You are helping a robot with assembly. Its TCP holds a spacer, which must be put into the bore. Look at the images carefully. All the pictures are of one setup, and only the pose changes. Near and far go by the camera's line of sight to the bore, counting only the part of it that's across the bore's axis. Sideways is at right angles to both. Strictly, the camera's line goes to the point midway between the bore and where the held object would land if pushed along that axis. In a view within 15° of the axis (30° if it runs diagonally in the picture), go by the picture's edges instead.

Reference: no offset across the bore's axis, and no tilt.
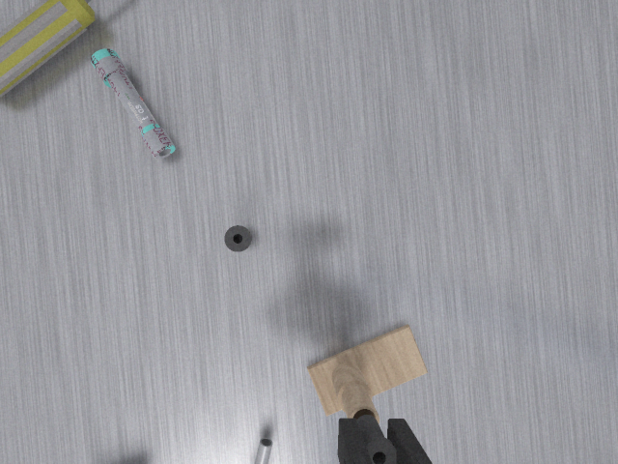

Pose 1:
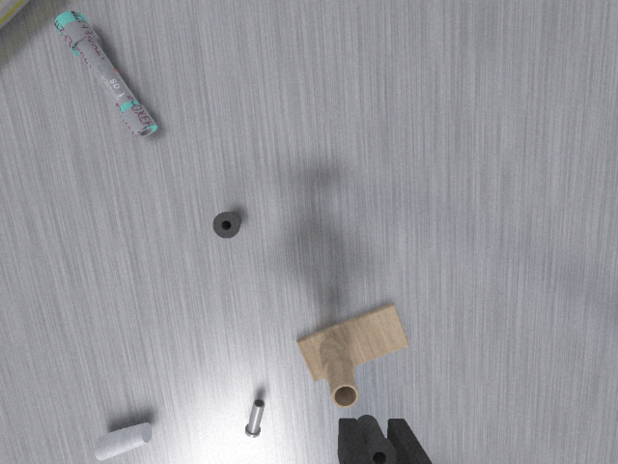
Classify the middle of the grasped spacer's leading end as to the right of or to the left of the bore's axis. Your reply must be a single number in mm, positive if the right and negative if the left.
6

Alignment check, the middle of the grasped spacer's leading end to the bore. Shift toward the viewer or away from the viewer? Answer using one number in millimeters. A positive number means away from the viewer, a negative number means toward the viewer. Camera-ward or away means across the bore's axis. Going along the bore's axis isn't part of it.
-2

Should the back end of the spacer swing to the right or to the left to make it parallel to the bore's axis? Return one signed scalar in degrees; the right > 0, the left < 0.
-3

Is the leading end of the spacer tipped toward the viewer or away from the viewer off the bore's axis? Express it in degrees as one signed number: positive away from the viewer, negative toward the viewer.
10

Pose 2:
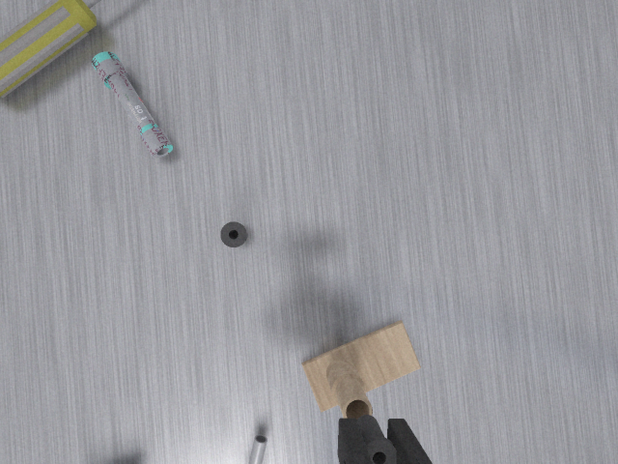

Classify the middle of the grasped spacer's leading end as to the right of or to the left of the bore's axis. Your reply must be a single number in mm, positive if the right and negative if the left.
1

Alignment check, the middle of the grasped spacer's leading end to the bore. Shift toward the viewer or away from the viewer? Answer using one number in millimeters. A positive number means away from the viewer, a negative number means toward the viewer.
-4

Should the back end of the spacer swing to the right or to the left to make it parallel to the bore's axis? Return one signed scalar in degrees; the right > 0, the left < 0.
1

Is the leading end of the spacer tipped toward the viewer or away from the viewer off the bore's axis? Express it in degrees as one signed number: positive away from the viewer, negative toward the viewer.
-1

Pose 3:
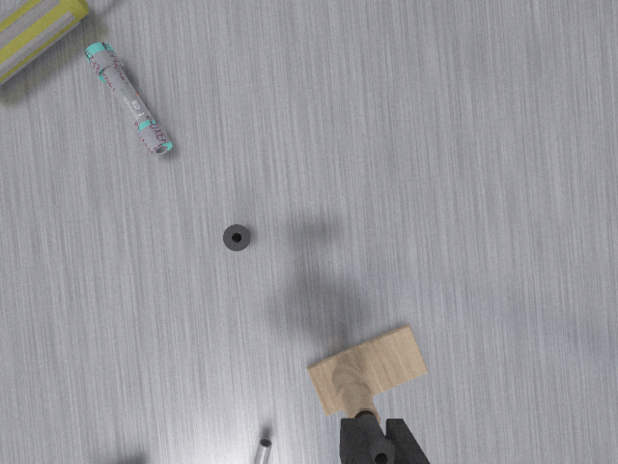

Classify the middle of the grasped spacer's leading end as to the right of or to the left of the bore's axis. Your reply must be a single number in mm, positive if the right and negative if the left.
0

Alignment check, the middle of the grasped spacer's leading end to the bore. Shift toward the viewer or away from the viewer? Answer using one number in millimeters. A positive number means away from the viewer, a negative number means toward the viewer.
0

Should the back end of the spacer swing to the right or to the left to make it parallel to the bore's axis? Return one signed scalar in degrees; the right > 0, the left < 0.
-1

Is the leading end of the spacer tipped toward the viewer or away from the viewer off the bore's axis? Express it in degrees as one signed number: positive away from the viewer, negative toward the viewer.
-2

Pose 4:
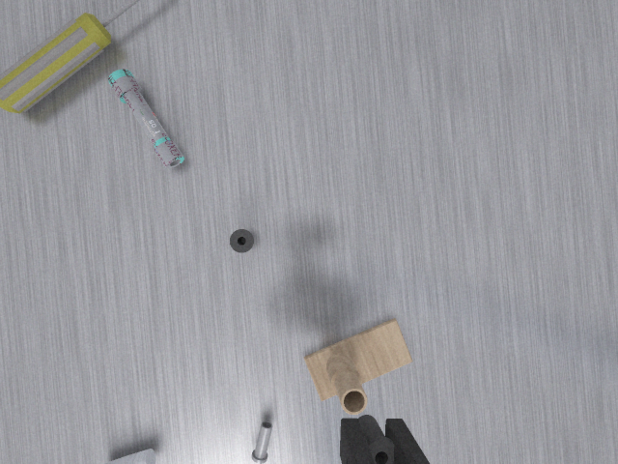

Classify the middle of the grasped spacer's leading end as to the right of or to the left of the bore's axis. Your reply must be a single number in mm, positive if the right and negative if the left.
1

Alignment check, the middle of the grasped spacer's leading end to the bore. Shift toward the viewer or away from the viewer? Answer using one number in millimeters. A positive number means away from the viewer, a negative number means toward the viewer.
1

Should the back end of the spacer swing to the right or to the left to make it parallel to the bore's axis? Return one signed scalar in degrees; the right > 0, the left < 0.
-2

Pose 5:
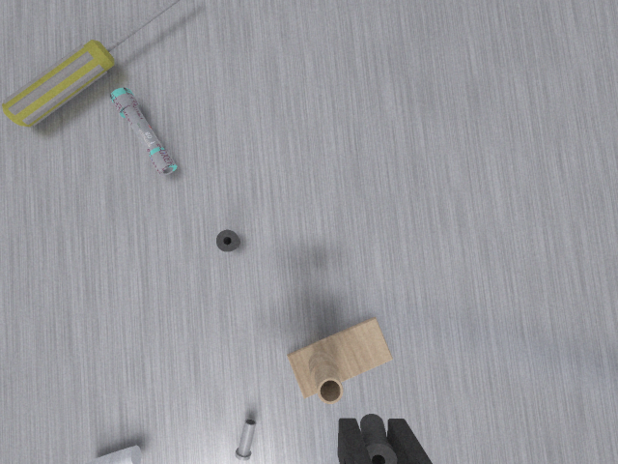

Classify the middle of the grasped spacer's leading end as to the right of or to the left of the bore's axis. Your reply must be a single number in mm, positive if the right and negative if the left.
12

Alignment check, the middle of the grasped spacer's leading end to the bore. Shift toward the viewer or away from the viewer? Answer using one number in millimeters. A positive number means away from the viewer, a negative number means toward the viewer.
-7

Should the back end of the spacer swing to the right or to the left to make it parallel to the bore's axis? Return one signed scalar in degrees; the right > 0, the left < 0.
11

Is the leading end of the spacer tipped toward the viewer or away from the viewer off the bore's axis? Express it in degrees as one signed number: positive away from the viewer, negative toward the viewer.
-6
